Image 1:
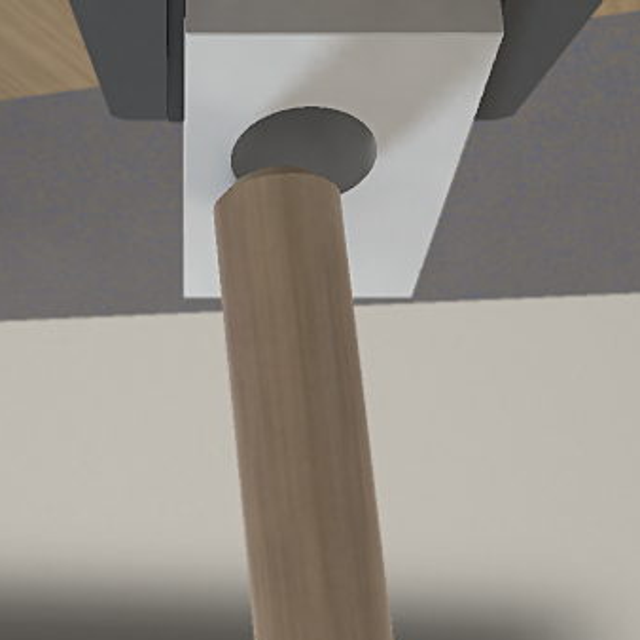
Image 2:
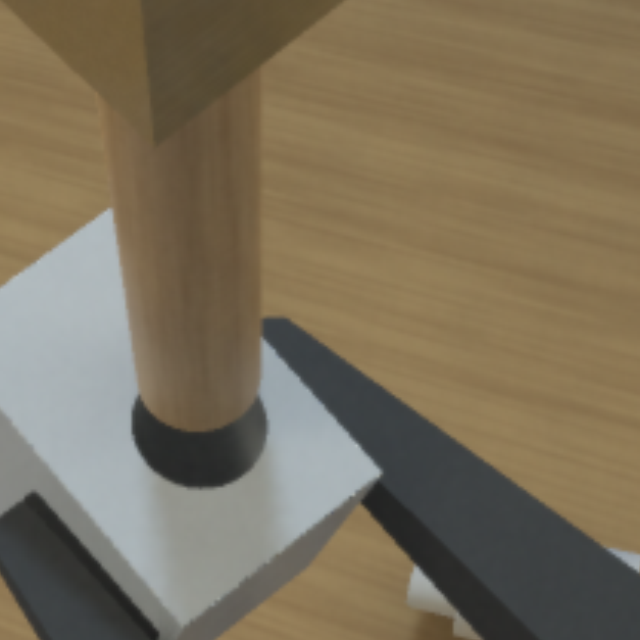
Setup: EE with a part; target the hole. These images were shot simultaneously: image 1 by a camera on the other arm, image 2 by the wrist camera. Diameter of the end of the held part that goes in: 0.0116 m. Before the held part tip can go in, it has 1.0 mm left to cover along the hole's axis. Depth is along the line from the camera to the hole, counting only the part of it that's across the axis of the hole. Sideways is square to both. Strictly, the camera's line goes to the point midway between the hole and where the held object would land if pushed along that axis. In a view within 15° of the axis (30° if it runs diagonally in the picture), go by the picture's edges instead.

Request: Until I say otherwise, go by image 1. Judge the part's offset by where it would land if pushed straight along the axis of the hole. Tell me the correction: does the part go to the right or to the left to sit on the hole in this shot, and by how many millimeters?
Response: To the right, 2.7 millimeters
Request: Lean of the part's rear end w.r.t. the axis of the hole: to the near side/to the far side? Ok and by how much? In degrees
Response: far side, 11°
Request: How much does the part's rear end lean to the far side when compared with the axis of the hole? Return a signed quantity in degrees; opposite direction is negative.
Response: 11
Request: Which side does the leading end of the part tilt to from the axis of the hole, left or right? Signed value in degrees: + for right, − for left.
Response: -4
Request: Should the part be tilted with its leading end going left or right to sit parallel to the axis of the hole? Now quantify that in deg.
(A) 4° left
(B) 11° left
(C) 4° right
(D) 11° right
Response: C
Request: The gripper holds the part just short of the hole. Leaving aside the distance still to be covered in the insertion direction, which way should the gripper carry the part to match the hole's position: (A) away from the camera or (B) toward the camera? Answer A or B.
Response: B
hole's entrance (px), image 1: (303, 158)
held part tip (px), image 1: (274, 189)
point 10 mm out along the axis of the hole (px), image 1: (307, 254)
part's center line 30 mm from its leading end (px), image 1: (309, 512)
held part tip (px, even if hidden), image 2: (199, 382)
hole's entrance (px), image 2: (199, 424)
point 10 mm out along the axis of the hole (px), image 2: (216, 386)
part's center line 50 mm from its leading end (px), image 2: (176, 68)
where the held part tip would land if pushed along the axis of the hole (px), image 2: (197, 386)
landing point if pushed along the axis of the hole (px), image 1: (274, 180)
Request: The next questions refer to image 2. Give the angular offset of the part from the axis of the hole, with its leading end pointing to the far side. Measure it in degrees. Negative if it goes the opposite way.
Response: 0
